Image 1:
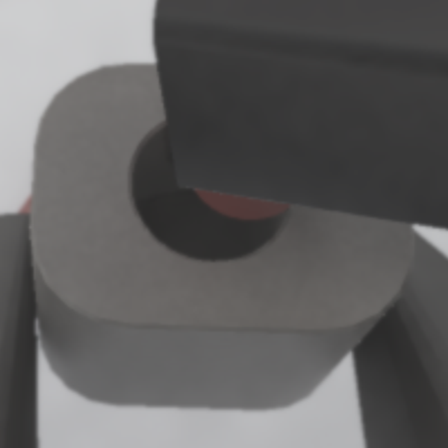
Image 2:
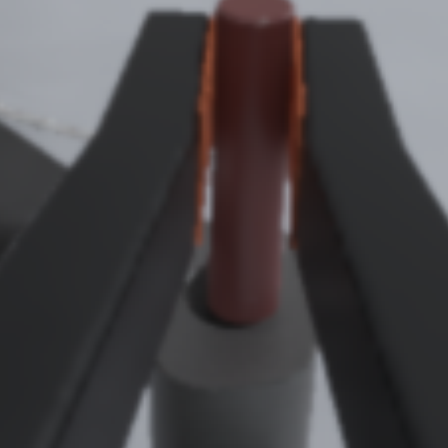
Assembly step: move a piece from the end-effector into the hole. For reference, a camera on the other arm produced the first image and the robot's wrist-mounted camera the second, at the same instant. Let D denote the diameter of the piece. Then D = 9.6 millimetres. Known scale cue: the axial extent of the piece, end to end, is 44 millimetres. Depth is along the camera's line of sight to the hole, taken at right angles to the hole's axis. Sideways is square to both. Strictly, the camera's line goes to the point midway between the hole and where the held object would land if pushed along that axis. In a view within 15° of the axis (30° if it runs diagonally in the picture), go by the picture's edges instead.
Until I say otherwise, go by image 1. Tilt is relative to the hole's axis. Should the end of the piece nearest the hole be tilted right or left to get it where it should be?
left
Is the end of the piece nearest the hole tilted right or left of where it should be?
right
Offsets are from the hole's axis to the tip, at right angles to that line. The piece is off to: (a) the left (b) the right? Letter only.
b
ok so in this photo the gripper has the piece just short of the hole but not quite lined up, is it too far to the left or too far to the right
too far to the right
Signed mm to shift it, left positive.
2.3 mm
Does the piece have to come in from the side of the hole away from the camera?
Yes
